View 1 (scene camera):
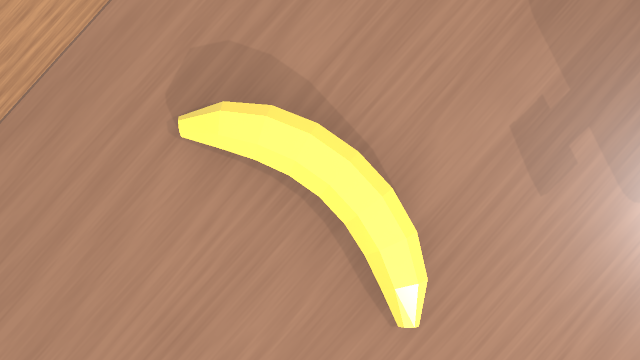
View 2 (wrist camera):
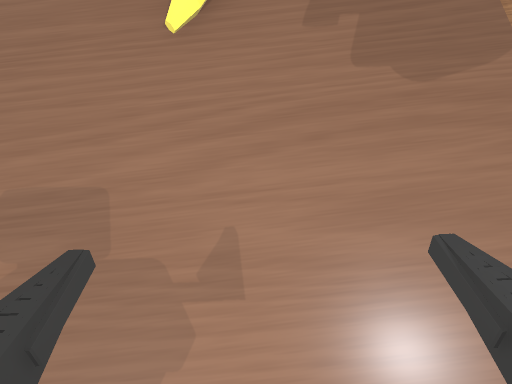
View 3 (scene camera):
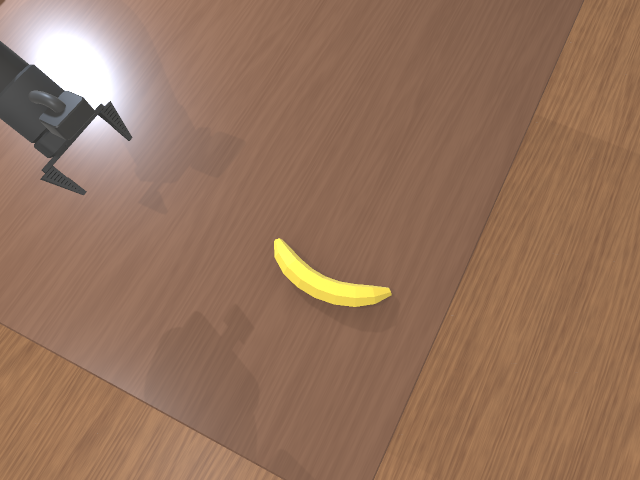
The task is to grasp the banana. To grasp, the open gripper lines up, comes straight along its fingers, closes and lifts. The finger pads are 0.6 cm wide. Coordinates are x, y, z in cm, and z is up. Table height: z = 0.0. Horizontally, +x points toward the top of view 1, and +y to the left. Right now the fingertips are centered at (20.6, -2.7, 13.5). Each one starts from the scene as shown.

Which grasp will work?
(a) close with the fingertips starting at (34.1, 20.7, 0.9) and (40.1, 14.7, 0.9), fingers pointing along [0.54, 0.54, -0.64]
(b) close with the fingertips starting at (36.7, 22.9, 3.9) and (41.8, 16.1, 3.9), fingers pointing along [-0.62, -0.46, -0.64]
(a)
